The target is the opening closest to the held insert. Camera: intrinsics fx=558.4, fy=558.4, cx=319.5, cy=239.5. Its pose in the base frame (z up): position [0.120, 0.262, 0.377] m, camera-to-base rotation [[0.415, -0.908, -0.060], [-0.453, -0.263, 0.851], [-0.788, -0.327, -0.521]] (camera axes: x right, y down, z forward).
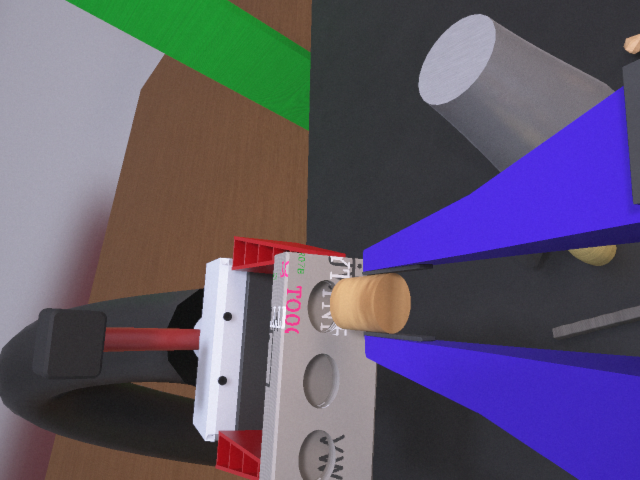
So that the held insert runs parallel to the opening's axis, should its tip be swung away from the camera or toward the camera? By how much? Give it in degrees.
0 degrees
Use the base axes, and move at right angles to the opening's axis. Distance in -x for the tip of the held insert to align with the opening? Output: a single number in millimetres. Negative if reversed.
0.9
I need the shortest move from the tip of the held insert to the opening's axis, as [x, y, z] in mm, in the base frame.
[-0.9, -0.3, -0.2]
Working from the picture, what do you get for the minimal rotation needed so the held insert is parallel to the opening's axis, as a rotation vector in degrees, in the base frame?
[0, 0, 0]
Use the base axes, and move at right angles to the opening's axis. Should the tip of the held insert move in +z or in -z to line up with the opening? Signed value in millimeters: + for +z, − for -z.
-0.2
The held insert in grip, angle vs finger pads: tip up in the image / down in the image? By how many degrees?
0 degrees
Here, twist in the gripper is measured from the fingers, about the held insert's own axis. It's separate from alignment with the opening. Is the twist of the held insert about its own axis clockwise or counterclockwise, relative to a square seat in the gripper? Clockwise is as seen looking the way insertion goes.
Clockwise
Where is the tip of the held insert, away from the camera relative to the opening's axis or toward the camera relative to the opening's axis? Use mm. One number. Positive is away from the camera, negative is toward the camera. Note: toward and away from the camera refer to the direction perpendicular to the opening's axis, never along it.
0.1
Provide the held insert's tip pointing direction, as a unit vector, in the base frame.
[-0.30, 0.92, -0.25]
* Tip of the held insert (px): (345, 303)
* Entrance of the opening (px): (325, 306)
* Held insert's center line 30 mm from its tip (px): (388, 303)
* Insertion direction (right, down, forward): [-0.35, 0.11, 0.93]
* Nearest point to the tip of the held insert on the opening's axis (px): (345, 306)
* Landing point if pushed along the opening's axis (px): (325, 303)
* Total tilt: 0 degrees
